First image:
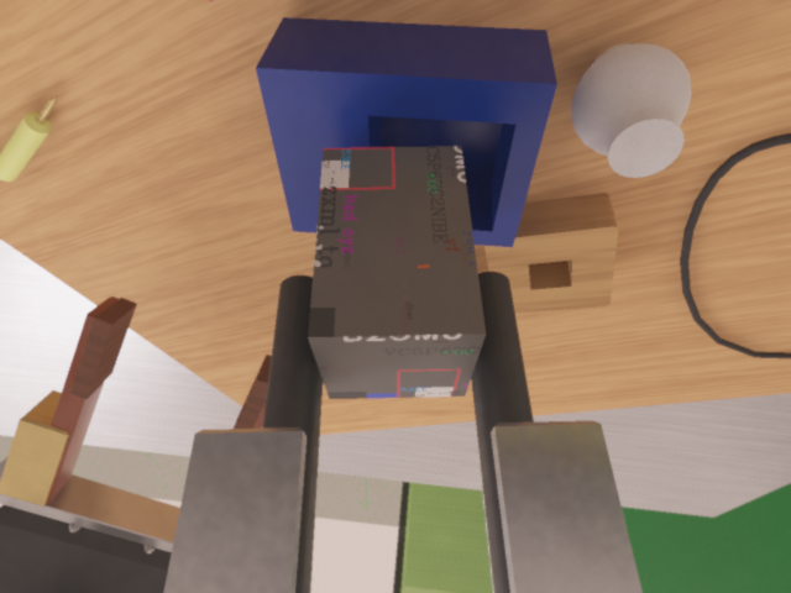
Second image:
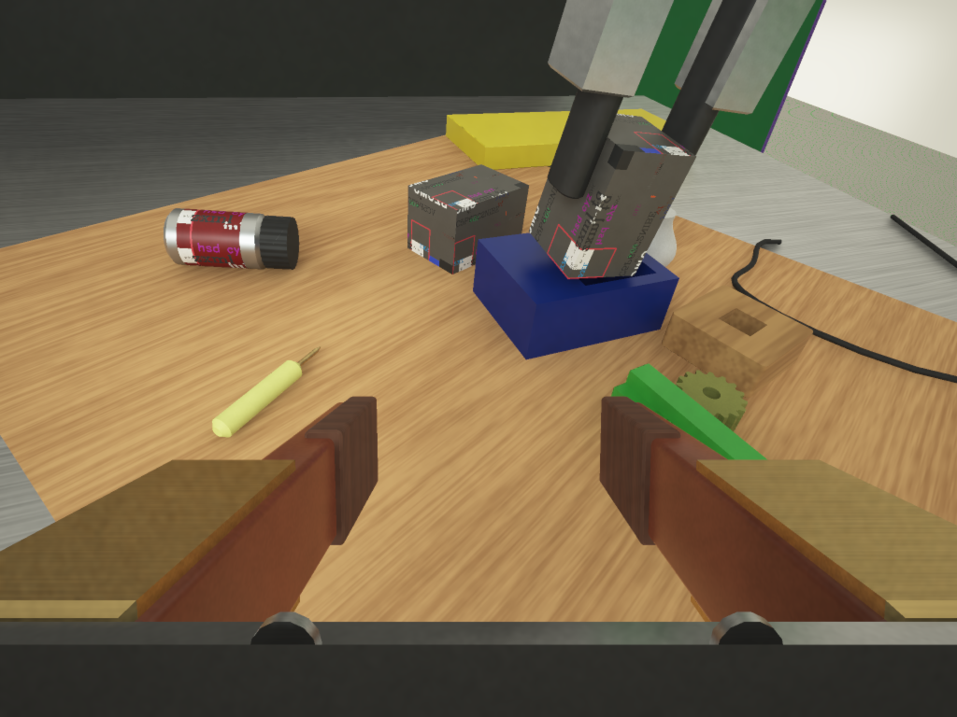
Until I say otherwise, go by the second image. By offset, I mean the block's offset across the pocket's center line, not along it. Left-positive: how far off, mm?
7.6 mm
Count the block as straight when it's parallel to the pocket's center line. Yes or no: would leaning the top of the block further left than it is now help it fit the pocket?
yes
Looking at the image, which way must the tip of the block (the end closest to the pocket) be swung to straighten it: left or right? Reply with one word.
right
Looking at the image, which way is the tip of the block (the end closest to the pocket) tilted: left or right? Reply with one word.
left
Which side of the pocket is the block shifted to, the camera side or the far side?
The camera side, 9.5 mm.
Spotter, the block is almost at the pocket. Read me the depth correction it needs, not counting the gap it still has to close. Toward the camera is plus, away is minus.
-9.5 mm
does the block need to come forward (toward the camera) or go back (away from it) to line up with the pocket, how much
back, 9.5 mm
